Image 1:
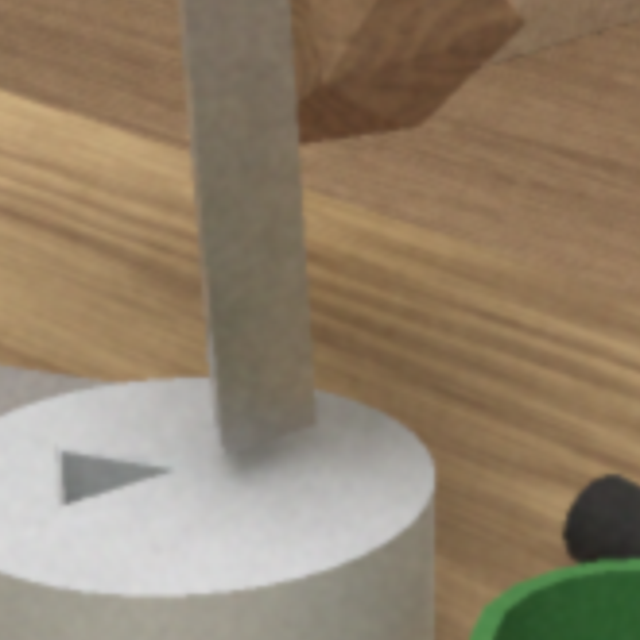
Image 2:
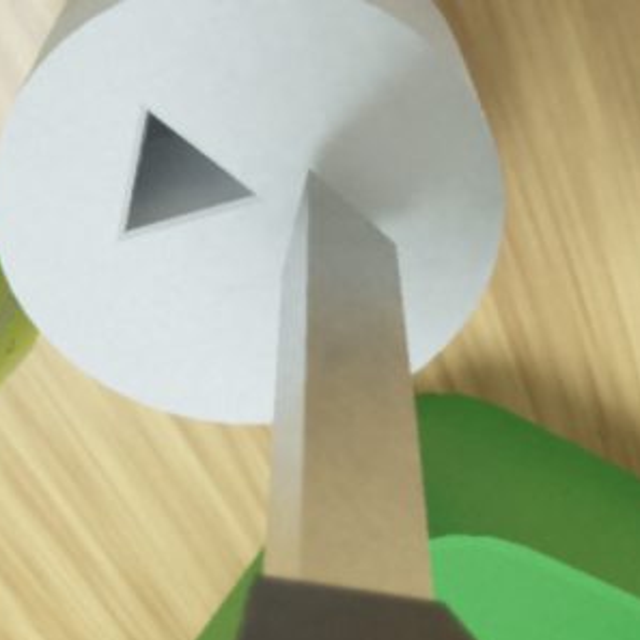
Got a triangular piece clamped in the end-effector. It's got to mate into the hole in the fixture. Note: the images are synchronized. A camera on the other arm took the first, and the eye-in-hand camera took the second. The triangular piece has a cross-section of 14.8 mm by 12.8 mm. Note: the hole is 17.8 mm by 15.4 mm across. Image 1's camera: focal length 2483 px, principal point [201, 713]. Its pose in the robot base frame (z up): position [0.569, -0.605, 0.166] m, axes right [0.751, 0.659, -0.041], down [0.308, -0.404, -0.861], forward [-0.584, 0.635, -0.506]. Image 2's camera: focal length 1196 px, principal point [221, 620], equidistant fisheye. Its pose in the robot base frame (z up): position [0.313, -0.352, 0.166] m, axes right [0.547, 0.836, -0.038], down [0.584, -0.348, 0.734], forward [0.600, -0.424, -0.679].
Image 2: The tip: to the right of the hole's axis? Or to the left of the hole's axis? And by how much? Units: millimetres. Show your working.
Tip at [328, 228], hole at [175, 182]
Gap along the axis ≈ 4.1 mm
Pushed straight in, it lands at [327, 213]
Its miss has a component of 153.8 px right
Scale that way ≈ 8.06 px/mm
Offset = 153.8 / 8.06 = 19.1 mm
=> 19.1 mm right
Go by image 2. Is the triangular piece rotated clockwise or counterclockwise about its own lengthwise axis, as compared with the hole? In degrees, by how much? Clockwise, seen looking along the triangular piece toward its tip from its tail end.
0°
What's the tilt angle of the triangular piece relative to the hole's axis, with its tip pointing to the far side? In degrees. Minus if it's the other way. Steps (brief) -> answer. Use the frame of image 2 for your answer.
If it were straight, the triangular piece would be seen about 28° from end-on
It's seen about 26° from end-on
Its tail end leans 28 - 26 = 2° to the near side, so its tip points to the far side
=> 2
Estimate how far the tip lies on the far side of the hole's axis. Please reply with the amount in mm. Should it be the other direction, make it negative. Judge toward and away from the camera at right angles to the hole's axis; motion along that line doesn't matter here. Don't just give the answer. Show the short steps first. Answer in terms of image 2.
Image 2: tip at [328, 228], hole at [175, 182]
Image 1: tip at [250, 431], hole at [101, 470]
Let g be the gap along the axis, d the offset away from image 2's camera, and s the offset to the right in image 2
s ≈ 19.1 mm
In image 2 it looks 2.6 mm out along the axis: 0.45 g + 0.89 d - 0.13 s = 2.6
In image 1 it looks 3.8 mm out along the axis: 0.91 g - 0.41 d + 0.08 s = 3.8
Solving: g = 4.1 mm, d = 3.6 mm
=> 3.6
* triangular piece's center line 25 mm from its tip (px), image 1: [236, 244]
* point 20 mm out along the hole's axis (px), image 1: [92, 325]
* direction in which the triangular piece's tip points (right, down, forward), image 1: [0.08, 0.88, 0.47]
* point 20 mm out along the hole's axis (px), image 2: [162, 261]
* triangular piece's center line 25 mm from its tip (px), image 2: [330, 331]
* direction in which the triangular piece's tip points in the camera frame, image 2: [0.07, -0.70, 0.71]
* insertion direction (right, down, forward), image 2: [0.04, -0.73, 0.68]
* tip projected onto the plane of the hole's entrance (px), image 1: [251, 460]
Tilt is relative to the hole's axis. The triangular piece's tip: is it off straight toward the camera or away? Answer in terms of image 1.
Toward, by 2°.
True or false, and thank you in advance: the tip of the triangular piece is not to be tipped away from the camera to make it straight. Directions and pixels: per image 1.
False
